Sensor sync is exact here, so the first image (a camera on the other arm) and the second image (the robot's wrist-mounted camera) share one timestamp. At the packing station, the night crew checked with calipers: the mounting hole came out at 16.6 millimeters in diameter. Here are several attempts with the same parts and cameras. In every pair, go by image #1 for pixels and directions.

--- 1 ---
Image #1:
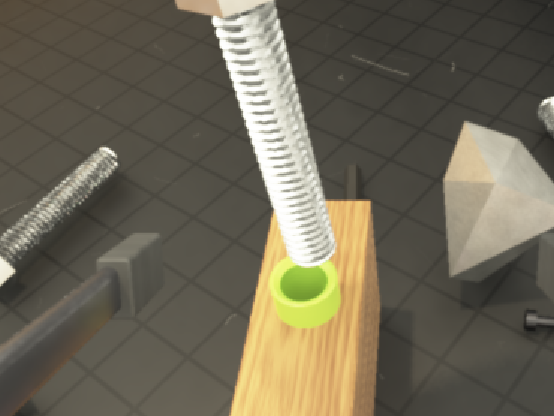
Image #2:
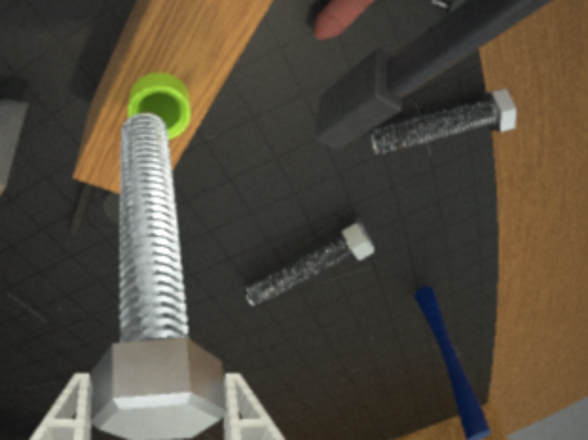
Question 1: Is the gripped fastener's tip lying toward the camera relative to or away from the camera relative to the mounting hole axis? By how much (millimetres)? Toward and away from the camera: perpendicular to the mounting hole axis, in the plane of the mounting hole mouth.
away, 0.5 mm
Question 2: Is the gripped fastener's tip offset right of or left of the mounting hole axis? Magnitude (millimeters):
right, 5.1 mm
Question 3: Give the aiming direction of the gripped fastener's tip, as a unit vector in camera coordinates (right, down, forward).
[0.16, 0.69, 0.71]

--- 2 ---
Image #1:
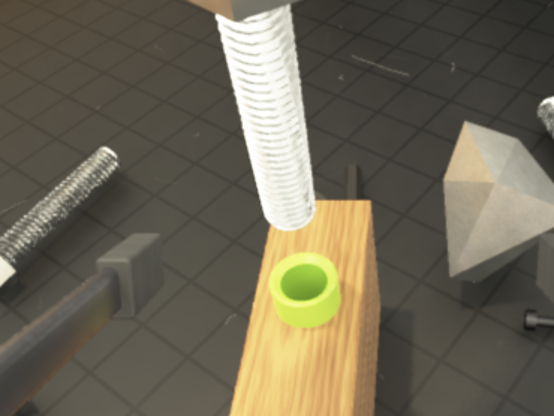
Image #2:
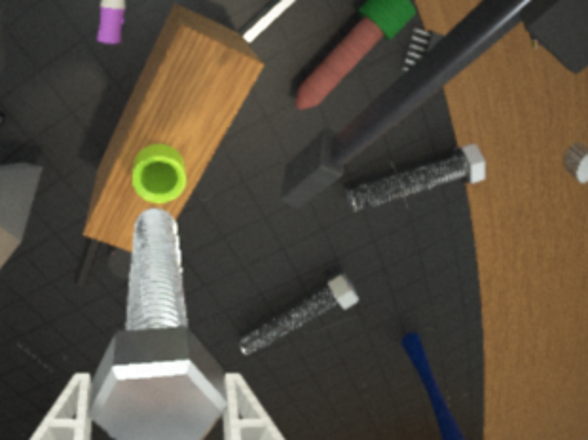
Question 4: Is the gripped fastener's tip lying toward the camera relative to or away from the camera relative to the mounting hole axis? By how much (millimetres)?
away, 5.4 mm
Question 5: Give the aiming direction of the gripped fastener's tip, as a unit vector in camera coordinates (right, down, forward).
[0.02, 0.48, 0.88]

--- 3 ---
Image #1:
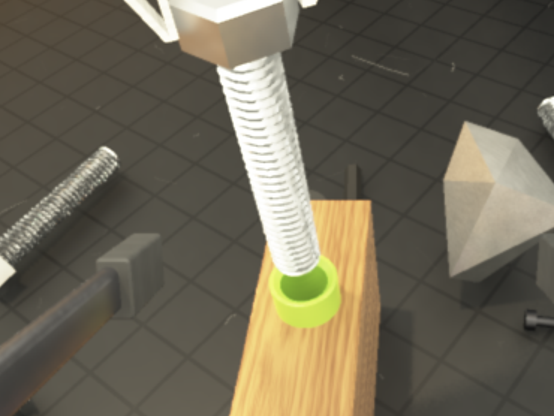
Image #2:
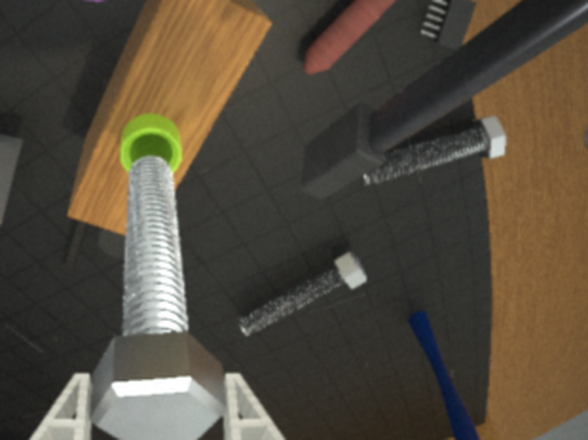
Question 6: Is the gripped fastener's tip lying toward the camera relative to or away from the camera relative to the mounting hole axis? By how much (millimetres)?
away, 3.9 mm
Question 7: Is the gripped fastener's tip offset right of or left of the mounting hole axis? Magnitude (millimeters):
left, 0.4 mm
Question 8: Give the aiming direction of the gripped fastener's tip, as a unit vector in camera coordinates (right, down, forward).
[0.08, 0.60, 0.80]
